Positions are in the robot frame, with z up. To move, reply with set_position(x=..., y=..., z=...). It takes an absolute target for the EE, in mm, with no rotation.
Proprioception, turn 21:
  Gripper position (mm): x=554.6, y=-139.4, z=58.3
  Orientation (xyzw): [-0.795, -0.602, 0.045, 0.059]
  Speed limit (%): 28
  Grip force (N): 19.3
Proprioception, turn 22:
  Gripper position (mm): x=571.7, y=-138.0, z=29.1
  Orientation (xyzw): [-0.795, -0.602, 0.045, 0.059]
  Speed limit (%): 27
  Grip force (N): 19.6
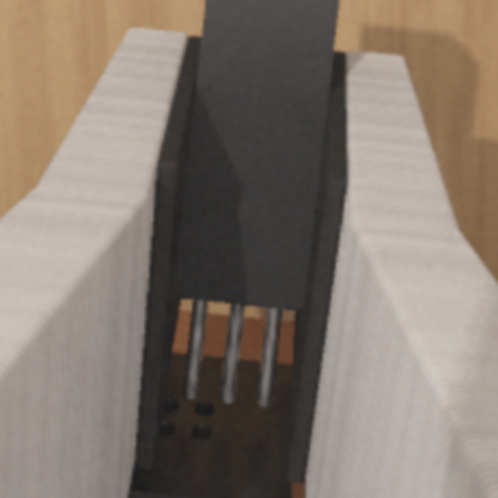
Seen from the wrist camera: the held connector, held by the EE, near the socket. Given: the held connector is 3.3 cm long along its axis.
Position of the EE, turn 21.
x=554.6, y=-139.4, z=58.3
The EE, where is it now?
x=571.7, y=-138.0, z=29.1
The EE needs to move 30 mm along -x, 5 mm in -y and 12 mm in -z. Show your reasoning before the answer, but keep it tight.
Now at x=571.7, y=-138.0, z=29.1
Move by x=-30.0, y=-5.0, z=-12.0
x: 571.7 - 30.0 = 541.7
y: -138.0 - 5.0 = -143.0
z: 29.1 - 12.0 = 17.1
Final answer: set_position(x=541.7, y=-143.0, z=17.1)
